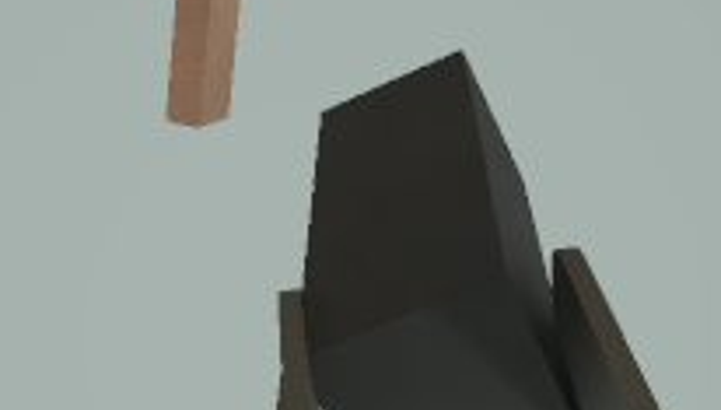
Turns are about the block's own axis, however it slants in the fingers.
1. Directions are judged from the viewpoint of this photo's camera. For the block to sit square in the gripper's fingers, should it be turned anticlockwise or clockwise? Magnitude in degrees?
clockwise, 18°
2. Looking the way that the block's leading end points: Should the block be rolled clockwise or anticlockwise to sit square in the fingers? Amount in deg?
clockwise, 18°
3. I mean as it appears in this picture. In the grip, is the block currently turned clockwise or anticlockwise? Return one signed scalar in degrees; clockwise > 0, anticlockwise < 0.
-18
